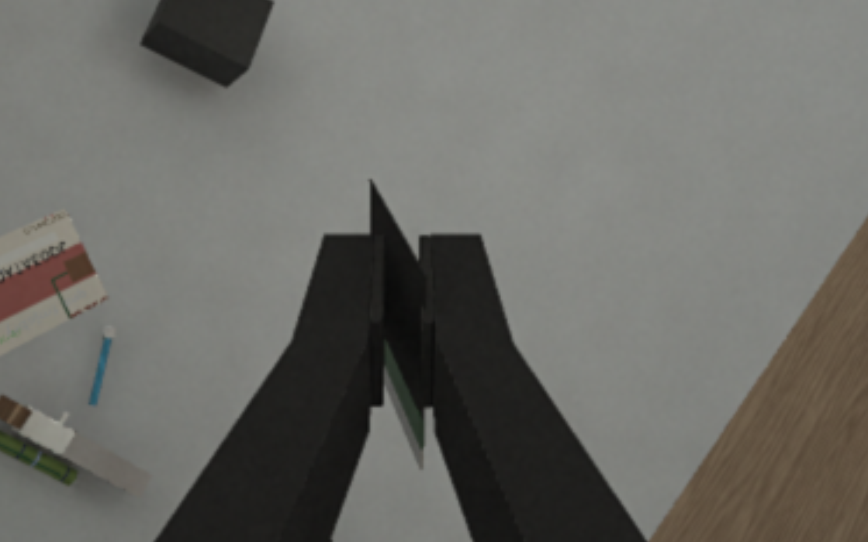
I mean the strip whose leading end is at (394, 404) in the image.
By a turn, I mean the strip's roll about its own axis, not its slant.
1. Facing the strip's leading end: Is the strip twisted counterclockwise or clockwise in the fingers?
Clockwise
